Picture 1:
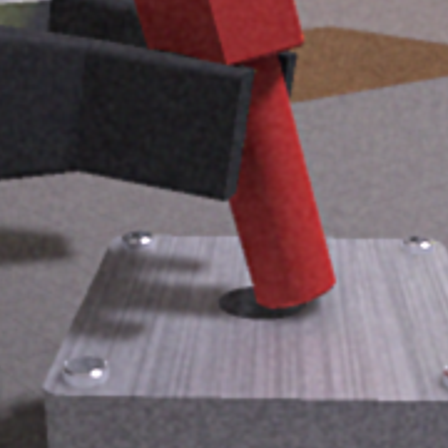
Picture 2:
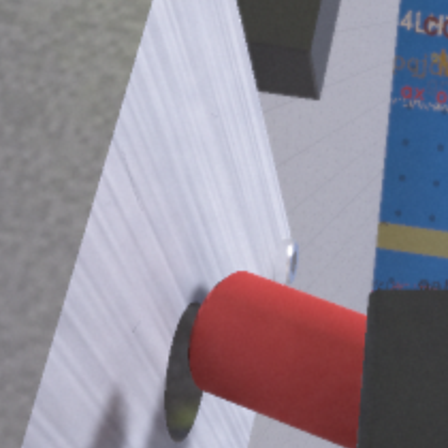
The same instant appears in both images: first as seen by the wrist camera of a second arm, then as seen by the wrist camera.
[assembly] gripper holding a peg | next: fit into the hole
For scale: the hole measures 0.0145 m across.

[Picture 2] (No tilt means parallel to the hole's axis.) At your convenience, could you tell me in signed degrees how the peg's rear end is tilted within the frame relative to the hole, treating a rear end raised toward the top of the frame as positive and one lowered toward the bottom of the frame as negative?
-12°

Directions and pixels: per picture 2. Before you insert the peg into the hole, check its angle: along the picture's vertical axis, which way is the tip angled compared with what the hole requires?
Up

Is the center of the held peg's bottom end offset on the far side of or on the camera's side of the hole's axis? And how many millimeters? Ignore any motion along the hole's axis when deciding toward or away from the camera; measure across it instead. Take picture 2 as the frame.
3 mm to the far side

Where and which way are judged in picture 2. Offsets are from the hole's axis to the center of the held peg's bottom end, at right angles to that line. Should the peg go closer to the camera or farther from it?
Closer

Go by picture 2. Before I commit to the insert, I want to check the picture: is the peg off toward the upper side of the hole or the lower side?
It's off toward the upper side in the picture.

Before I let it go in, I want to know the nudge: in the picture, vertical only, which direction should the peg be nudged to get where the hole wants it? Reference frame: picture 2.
Down

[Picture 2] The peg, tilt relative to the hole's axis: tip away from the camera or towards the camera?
away

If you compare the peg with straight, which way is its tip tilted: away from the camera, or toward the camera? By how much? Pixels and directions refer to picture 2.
Away from the camera, 13 degrees
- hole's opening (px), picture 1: (261, 302)
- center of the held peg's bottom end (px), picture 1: (297, 294)
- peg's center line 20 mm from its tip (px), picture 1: (265, 176)
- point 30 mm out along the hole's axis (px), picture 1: (263, 121)
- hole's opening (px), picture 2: (187, 372)
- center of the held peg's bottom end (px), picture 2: (221, 329)
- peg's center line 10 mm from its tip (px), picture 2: (304, 361)
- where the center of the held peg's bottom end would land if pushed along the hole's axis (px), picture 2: (202, 327)
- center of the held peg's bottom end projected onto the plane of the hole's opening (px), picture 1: (297, 305)

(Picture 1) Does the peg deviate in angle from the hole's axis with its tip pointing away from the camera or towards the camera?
towards

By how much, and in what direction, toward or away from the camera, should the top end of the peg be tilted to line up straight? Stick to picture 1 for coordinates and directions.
8° toward the camera
